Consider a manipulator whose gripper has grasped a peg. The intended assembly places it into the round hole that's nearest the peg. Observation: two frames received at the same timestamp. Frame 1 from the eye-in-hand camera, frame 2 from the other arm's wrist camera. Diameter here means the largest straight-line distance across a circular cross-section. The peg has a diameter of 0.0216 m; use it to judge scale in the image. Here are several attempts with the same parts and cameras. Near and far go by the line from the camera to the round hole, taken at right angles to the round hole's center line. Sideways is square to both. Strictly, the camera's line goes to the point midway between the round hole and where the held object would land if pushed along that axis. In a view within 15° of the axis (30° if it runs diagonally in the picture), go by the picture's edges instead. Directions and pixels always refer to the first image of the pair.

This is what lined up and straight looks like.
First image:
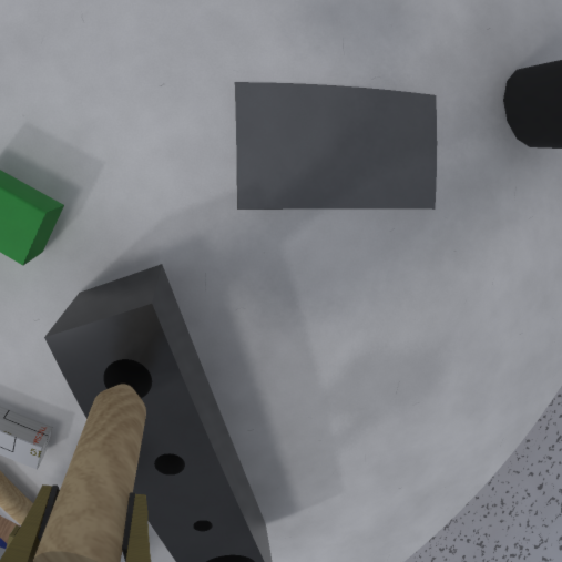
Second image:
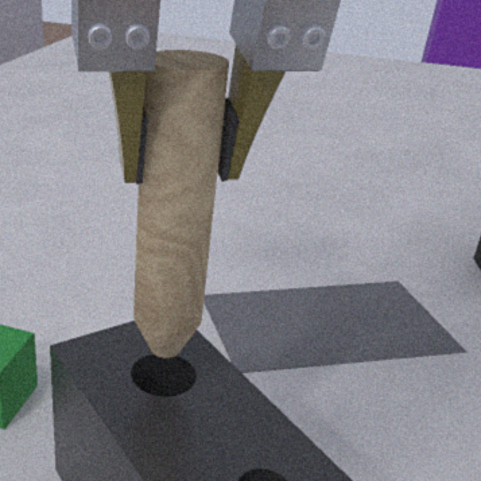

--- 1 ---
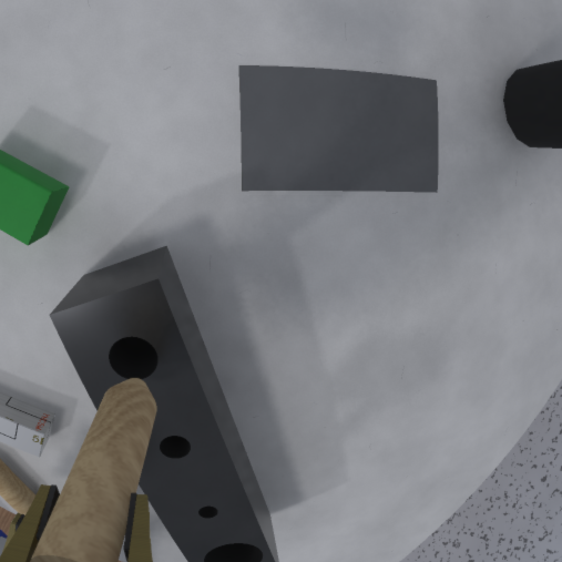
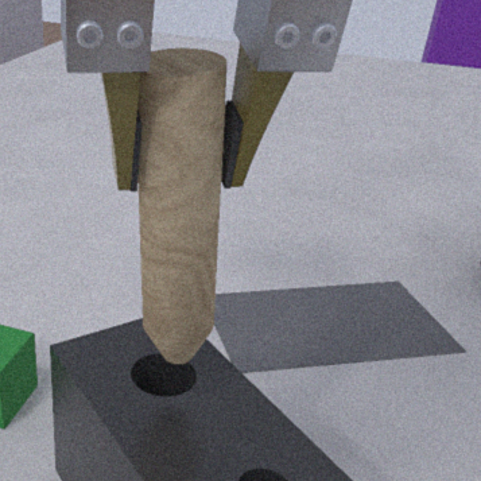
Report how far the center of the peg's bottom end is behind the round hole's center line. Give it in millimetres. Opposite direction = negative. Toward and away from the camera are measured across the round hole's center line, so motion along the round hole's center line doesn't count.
5.5
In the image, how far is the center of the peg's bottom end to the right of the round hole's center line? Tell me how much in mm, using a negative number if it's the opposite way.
4.2
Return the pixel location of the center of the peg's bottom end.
[136, 387]
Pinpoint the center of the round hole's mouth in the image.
[133, 358]

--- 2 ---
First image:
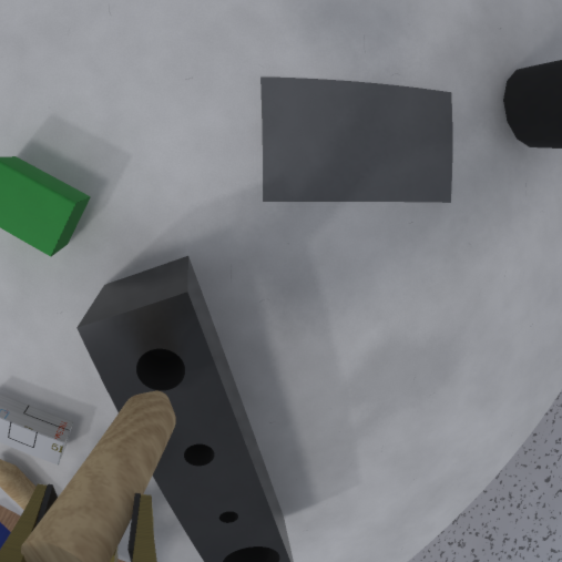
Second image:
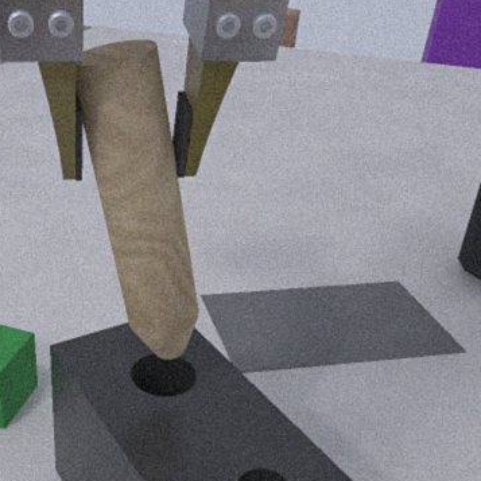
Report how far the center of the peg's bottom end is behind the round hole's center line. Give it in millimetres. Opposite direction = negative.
6.2
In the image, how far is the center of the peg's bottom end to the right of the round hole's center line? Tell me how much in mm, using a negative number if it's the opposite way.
0.8
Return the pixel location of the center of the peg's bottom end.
[158, 400]
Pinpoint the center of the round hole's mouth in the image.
[160, 370]

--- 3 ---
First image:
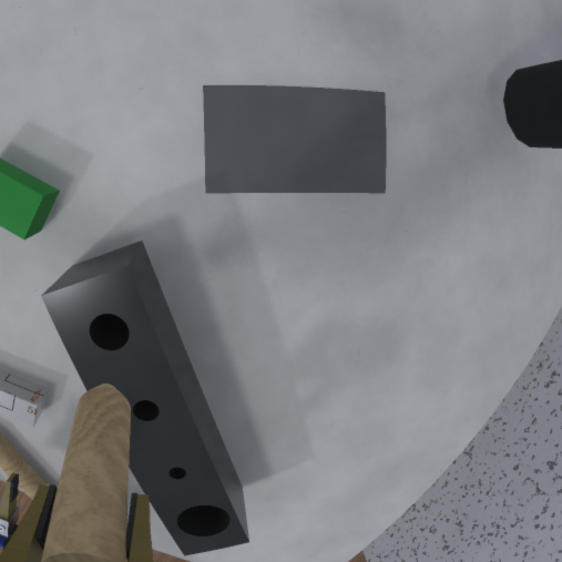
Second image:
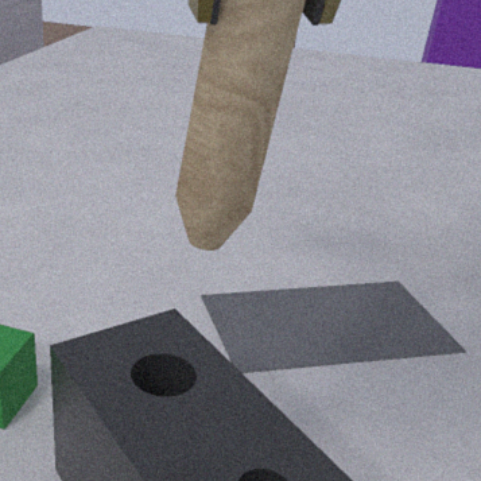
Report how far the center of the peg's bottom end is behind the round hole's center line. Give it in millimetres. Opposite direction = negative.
1.4
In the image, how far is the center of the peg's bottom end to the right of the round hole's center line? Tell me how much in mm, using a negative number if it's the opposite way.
9.4
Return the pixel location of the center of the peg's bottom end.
[106, 392]
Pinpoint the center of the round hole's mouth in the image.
[109, 332]

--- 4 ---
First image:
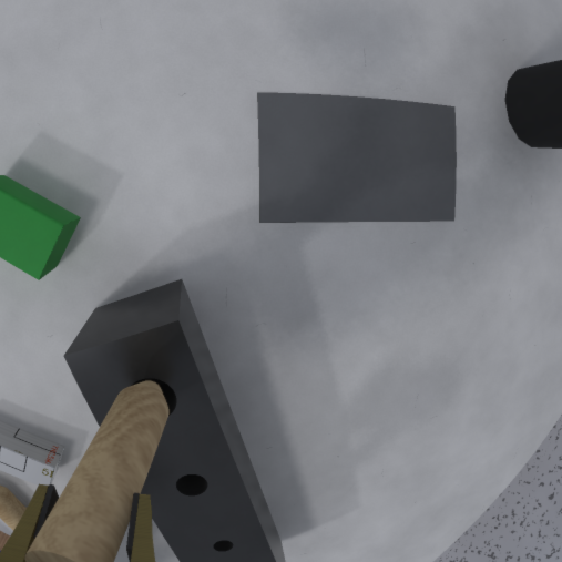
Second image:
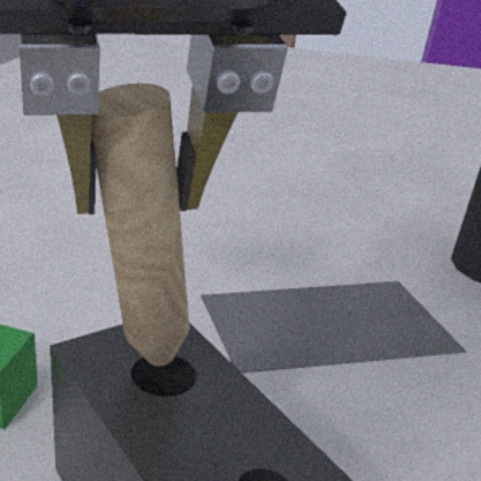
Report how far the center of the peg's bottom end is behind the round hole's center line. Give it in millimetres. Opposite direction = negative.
-6.6
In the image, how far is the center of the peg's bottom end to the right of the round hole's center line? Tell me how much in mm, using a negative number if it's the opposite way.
-1.1
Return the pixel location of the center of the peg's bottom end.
[150, 390]
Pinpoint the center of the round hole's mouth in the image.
[151, 400]
